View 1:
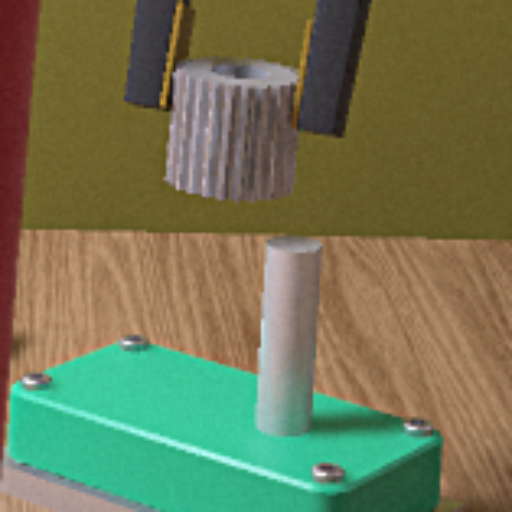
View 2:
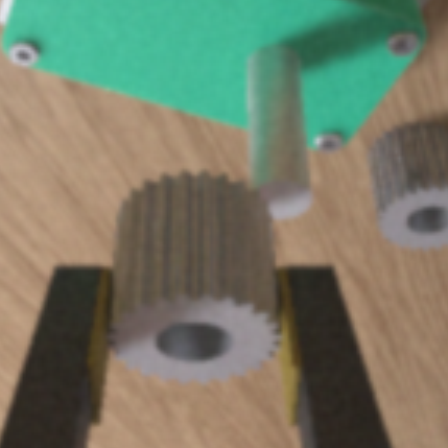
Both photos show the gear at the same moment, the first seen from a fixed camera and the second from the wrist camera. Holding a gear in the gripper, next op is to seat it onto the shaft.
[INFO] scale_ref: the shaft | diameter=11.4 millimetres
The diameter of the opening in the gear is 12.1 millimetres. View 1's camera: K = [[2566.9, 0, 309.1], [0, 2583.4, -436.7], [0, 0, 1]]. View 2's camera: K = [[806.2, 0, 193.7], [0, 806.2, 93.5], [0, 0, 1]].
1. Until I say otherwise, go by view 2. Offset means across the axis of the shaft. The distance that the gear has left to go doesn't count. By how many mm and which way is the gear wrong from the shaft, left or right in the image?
15 mm left

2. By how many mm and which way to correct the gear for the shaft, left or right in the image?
15 mm right

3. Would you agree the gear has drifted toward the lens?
Yes
